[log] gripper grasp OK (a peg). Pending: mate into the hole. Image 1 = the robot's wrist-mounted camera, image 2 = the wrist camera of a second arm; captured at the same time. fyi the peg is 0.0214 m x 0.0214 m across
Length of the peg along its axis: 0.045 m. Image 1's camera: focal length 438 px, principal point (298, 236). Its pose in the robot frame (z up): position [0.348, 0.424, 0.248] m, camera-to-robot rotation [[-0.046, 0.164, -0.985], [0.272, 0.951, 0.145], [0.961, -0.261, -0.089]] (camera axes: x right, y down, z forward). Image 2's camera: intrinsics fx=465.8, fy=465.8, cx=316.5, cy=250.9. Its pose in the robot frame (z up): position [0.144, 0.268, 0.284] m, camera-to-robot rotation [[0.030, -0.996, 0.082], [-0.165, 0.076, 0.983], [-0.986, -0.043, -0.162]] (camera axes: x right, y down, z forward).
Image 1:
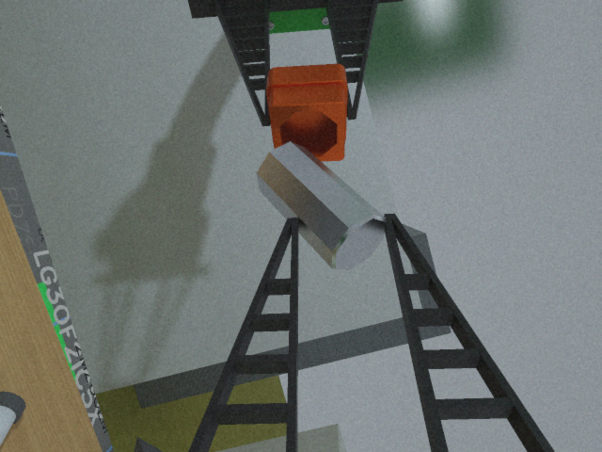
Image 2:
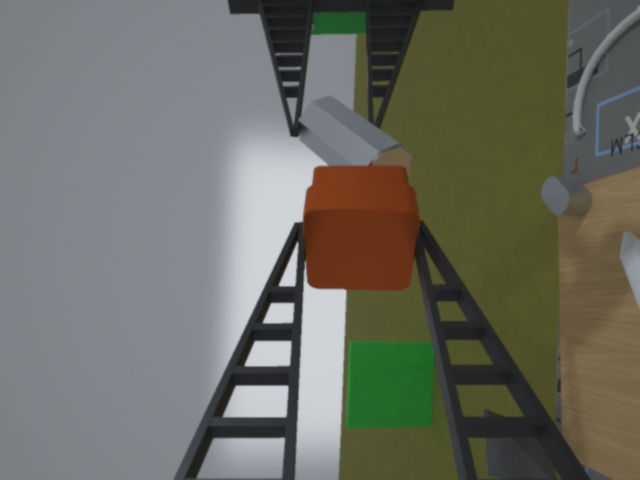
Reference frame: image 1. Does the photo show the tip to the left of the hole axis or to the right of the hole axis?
Left
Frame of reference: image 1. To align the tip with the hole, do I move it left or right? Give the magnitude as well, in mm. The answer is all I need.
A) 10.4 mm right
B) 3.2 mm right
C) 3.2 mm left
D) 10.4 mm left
A
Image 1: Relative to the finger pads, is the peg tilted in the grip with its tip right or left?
Left
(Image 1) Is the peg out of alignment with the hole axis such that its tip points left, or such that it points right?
Left
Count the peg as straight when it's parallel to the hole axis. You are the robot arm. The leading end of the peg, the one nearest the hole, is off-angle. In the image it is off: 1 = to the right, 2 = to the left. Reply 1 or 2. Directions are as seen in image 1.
2
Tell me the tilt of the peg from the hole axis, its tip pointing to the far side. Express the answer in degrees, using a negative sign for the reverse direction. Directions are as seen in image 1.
3
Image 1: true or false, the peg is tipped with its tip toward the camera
false
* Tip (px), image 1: (281, 168)
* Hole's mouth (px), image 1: (308, 135)
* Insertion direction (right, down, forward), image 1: [0.00, -0.78, 0.62]
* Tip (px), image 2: (388, 175)
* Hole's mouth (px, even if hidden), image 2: (358, 202)
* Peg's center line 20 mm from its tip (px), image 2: (355, 149)
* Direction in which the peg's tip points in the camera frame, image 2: [0.52, 0.58, -0.63]
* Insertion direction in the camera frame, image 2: [-0.06, 0.68, -0.73]
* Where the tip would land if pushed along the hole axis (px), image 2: (391, 204)
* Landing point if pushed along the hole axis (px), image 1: (282, 138)
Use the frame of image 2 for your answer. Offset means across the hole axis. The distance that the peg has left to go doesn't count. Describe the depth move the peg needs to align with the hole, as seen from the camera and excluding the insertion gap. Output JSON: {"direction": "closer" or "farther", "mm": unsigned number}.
{"direction": "closer", "mm": 1.8}
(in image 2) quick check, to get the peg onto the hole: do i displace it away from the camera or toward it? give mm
toward the camera, 1.8 mm
